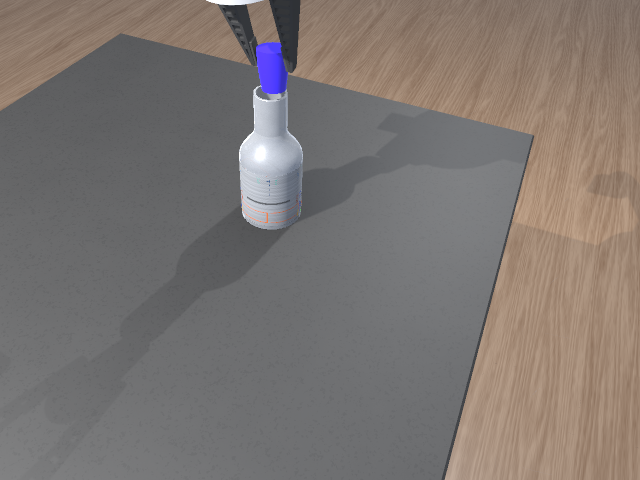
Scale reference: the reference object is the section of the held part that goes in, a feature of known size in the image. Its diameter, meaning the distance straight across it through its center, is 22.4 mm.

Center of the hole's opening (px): (270, 92)
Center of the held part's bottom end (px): (274, 89)
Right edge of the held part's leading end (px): (286, 88)
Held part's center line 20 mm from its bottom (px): (273, 63)
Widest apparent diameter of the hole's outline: 30 px
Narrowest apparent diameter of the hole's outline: 15 px
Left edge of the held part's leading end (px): (261, 89)
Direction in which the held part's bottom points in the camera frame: [-0.01, 0.80, 0.60]
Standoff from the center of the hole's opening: 6.5 mm
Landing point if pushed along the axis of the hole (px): (274, 96)
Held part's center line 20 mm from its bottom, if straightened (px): (273, 64)

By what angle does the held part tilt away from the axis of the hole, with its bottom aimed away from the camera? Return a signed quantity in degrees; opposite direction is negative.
-7

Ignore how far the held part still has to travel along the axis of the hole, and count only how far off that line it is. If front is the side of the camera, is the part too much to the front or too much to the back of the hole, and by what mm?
Too much to the front, 6.7 mm.

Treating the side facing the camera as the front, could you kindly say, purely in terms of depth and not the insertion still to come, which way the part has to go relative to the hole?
Toward the back
